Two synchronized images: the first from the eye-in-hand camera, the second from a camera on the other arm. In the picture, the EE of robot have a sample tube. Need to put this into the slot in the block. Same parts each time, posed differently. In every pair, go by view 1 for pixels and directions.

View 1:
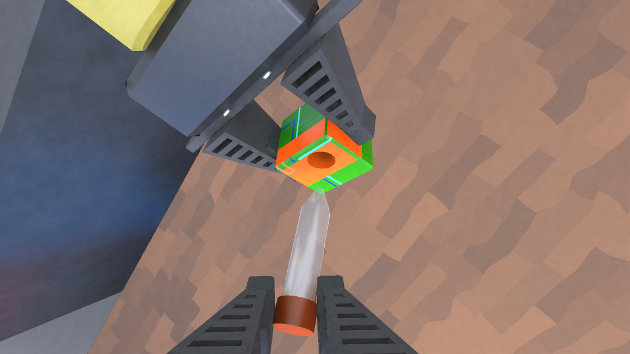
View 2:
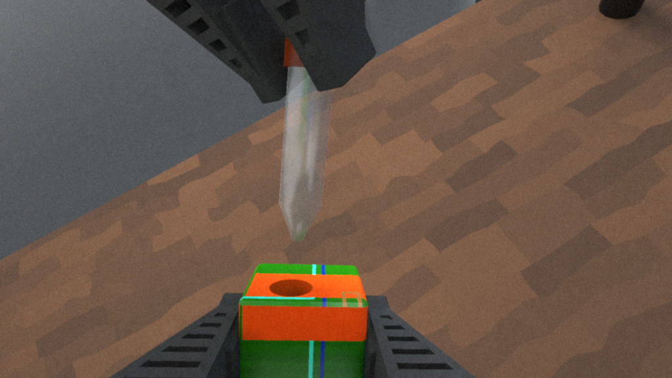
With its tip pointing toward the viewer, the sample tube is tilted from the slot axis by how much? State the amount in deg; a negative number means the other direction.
-1

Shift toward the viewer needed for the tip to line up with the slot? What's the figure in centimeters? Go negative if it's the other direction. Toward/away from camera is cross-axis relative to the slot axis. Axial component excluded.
0.23

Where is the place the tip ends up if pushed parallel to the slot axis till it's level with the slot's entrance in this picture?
[321, 163]

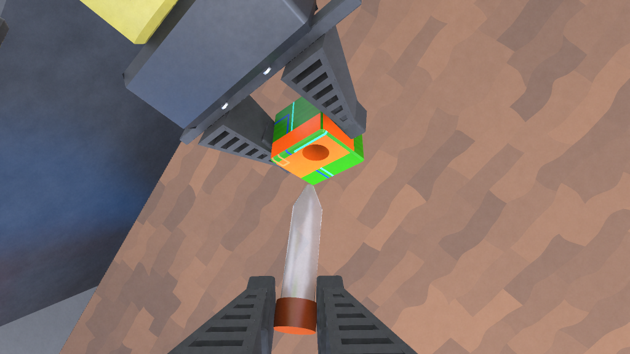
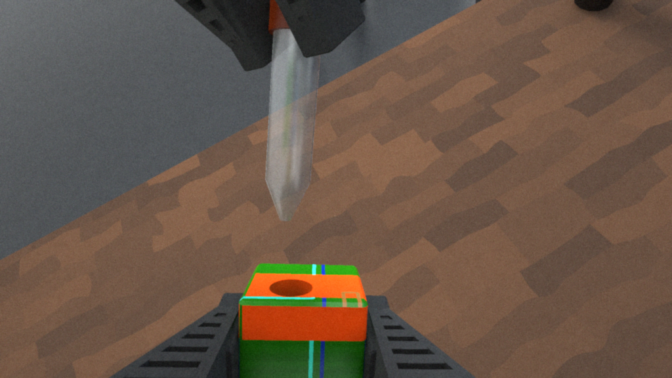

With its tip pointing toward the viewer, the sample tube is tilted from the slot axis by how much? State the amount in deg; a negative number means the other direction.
0

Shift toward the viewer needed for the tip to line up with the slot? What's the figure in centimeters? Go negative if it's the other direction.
-0.54

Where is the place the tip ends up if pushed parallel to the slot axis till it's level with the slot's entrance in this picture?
[311, 146]

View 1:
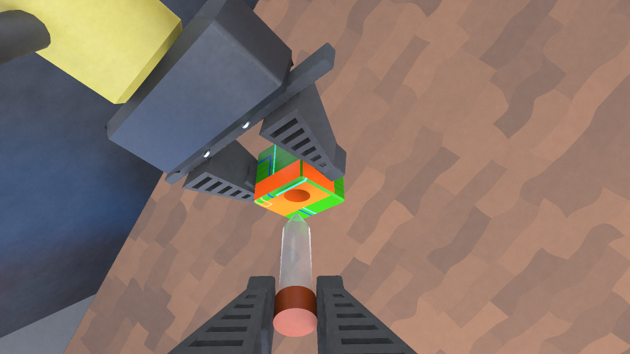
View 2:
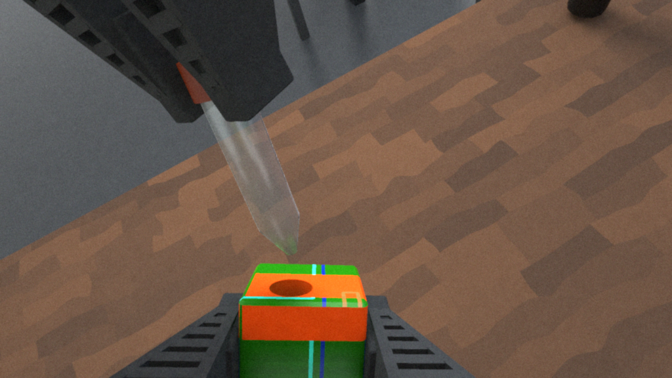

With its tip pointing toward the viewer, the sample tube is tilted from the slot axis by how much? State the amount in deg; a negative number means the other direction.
-27

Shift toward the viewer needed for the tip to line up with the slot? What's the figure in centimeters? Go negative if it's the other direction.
0.00

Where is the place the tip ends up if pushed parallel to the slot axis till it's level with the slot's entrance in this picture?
[297, 195]
